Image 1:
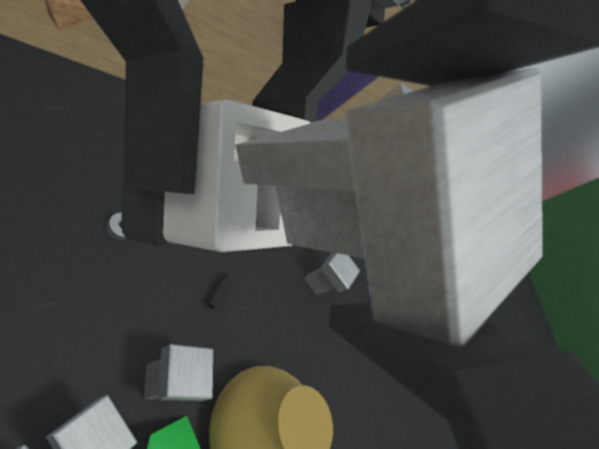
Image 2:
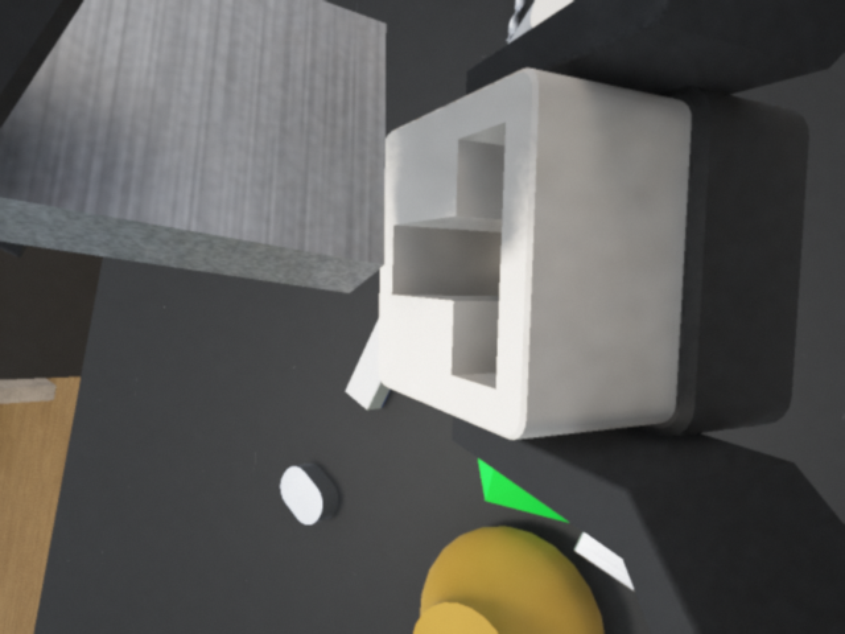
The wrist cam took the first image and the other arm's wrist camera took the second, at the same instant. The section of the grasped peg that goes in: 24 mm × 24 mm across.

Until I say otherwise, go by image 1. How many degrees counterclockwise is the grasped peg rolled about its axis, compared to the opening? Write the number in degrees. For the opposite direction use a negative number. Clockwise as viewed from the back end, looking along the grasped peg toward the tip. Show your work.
Across its tip, its midline runs from (279, 131) to (299, 237)
Matched to the opening, that would run from (293, 131) to (286, 240)
So it's rolled about 19° counterclockwise
Answer: 19
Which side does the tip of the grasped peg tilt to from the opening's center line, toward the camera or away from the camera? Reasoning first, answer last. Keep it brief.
If it were straight, the grasped peg would be seen about 51° from end-on
It's seen about 43° from end-on
Its back end leans 51 - 43 = 8° toward the camera, so its tip points away from the camera
Answer: away
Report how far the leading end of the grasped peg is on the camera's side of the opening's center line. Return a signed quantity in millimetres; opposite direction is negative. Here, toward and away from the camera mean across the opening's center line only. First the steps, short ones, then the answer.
Image 1: tip at (289, 186), opening at (270, 180)
Image 2: tip at (337, 195), opening at (438, 259)
Let g be the gap along the axis, d the offset away from image 1's camera, and s the offset downward in image 1
s ≈ 1.2 mm
In image 1 it looks 4.3 mm out along the axis: 0.75 g + 0.67 d = 4.3
In image 2 it looks -6.2 mm across the axis (down is positive): 1.0 d + 0.05 s = -6.2
Solving: g = 11.3 mm, d = -6.3 mm
Answer: 6.3
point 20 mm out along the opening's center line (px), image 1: (338, 183)
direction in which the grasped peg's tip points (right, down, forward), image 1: [-0.70, -0.10, 0.71]
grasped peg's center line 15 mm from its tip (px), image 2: (184, 161)
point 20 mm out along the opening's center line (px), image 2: (255, 251)
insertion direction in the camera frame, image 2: [0.89, 0.00, 0.45]
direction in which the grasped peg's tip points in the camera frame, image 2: [0.89, 0.12, 0.45]
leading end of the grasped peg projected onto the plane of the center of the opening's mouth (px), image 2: (434, 203)
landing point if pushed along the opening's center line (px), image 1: (252, 184)
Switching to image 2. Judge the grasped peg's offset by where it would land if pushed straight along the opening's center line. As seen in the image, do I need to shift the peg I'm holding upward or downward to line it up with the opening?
downward
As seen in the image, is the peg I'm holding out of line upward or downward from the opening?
upward
